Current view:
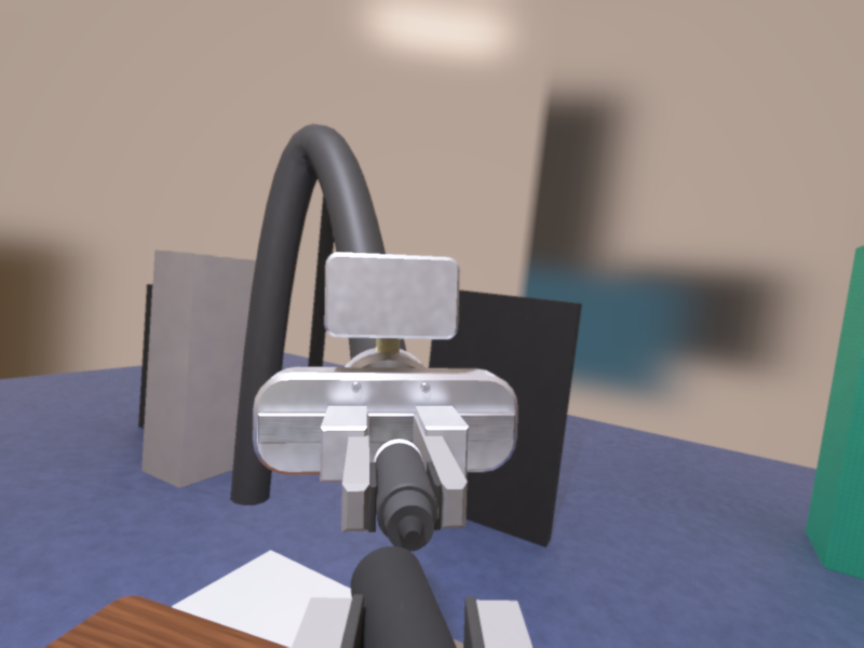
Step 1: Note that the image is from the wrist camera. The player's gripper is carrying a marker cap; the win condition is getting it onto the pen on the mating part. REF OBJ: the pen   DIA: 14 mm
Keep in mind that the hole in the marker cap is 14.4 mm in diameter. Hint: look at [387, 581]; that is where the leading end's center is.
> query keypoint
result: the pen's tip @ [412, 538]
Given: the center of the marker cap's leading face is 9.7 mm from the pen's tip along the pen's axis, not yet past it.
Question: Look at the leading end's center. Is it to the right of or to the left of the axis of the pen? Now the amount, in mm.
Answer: left, 7.4 mm

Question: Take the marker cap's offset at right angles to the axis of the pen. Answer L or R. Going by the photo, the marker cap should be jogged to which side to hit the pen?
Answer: R

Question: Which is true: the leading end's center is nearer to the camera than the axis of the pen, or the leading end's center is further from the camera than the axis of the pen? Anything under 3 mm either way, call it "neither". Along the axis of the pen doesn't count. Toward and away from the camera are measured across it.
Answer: further

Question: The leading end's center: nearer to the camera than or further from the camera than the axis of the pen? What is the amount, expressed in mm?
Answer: further, 4.0 mm

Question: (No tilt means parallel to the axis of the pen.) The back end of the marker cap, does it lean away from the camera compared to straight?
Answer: Yes

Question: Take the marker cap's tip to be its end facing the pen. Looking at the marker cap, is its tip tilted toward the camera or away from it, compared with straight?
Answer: toward

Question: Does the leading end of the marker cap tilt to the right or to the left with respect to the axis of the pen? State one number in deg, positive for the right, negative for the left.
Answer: -7.3

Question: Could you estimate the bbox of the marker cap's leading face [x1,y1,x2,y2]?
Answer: [350, 545, 422, 616]

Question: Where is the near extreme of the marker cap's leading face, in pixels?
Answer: [382, 546]

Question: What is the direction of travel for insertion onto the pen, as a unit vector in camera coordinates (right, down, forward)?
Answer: [-0.13, -0.05, 0.99]

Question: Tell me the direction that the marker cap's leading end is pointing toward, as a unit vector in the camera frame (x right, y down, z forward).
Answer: [-0.26, -0.06, 0.96]

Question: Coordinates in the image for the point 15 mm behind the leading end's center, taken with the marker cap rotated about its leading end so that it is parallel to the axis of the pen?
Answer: [390, 623]

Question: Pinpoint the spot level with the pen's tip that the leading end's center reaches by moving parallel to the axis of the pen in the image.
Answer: [385, 559]
